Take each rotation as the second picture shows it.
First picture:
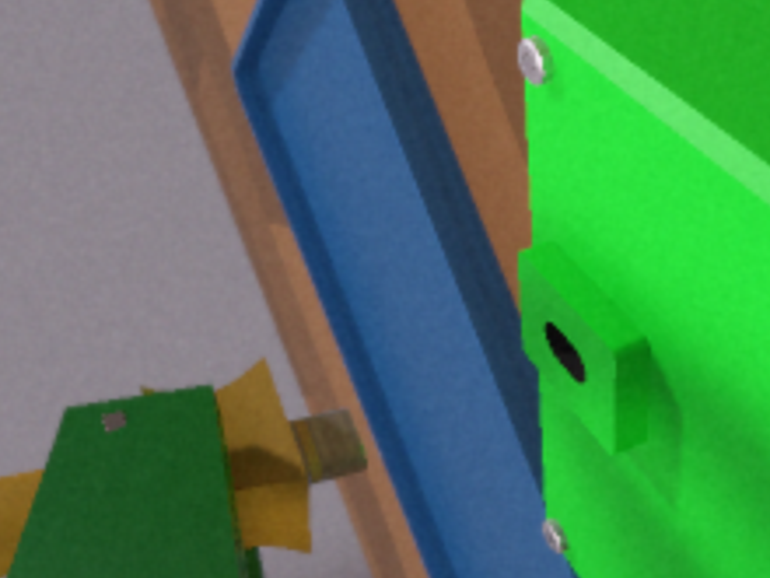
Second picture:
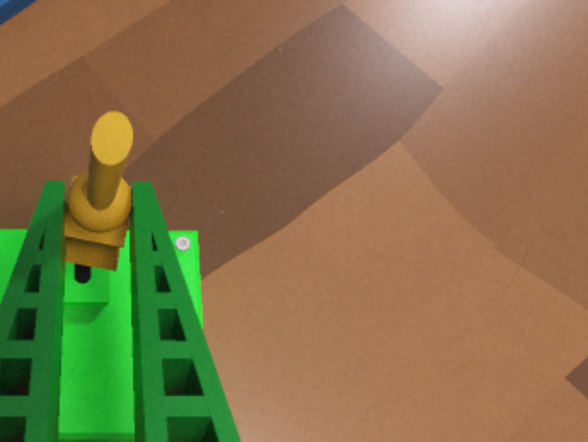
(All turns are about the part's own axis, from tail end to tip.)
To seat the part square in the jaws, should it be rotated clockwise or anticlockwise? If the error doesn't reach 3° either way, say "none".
Anticlockwise
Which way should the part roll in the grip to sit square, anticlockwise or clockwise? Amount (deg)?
Anticlockwise, 9°
